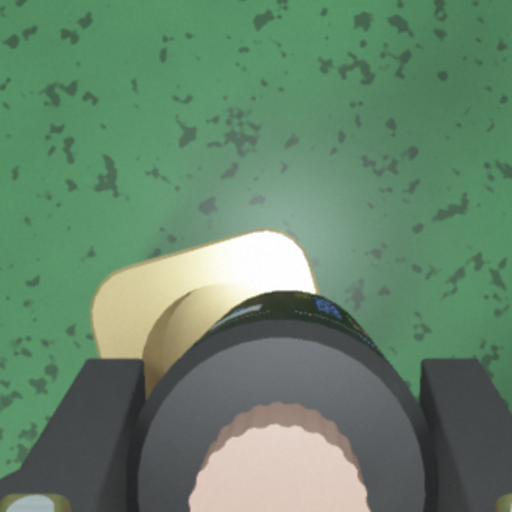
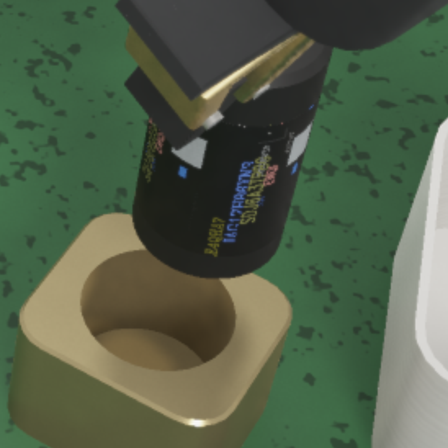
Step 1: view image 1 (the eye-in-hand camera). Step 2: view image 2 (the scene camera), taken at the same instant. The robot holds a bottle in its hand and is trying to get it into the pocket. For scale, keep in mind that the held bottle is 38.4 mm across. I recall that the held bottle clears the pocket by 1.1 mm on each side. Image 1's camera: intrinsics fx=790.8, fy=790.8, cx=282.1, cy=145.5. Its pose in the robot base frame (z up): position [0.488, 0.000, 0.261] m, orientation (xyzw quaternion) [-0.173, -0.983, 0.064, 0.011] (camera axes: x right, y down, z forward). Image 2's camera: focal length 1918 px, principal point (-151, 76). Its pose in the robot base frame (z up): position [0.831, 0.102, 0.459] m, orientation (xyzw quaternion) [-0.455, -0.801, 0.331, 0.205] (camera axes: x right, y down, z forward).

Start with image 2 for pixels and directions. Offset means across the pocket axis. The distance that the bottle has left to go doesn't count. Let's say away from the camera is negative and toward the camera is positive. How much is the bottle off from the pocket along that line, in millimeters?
-12 mm

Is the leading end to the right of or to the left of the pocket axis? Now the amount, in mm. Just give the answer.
7 mm right

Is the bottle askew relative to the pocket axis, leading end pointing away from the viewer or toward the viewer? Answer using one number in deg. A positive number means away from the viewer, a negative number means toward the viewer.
1

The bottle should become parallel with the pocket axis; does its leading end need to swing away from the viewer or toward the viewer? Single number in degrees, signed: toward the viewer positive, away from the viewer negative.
1
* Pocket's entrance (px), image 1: (226, 369)
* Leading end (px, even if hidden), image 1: (287, 381)
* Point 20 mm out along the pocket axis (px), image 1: (219, 384)
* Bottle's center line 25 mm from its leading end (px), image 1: (285, 405)
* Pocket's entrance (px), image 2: (157, 308)
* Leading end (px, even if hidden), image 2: (205, 225)
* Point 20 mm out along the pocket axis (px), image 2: (168, 258)
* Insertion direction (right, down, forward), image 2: [-0.03, 0.72, 0.70]
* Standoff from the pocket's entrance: 22 mm
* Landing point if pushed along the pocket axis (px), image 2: (192, 280)
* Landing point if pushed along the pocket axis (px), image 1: (286, 366)
